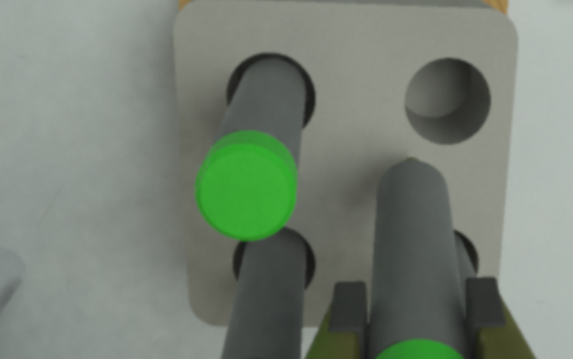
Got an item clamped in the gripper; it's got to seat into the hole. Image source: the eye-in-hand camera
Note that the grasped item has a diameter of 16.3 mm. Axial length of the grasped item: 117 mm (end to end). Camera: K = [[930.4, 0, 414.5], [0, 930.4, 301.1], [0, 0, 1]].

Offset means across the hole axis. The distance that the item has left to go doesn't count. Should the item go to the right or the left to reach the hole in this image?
The right
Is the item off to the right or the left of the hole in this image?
The left
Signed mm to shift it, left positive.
-9.2 mm
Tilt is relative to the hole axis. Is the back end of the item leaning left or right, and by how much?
Left, 4°
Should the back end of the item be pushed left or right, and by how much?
Right, 4°
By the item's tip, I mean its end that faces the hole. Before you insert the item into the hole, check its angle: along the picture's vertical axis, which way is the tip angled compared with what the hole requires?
Up
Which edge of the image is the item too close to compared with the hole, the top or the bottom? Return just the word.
bottom
